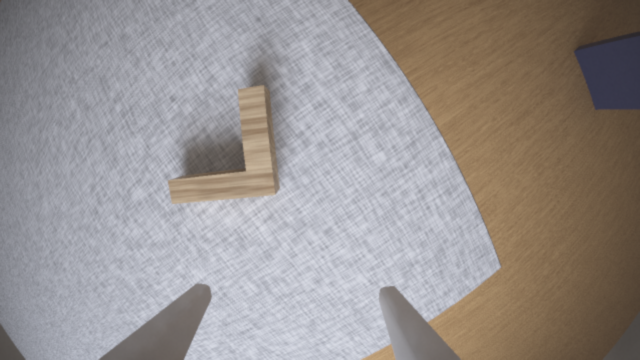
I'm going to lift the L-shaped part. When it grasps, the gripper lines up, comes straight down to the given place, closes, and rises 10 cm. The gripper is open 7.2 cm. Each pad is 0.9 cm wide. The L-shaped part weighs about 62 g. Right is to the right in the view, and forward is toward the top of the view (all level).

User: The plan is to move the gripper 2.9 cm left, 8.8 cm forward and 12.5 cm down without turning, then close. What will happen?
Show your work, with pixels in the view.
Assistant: Open fingertips: (227, 111) and (311, 108)
Their height above the table: 1.9 cm
Way in: clear.
The fingers overlap it by 0.9 cm from their tips.
Width at the pads: 2.2 cm
Once gripped, the pads press on it head-on.
Weight: about 62 g
Center of mass: (236, 162), 4.8 cm horizontally from the middle of where it's gripped
The pads can hold that.
Answer: It's held firmly, and lifts cleanly.
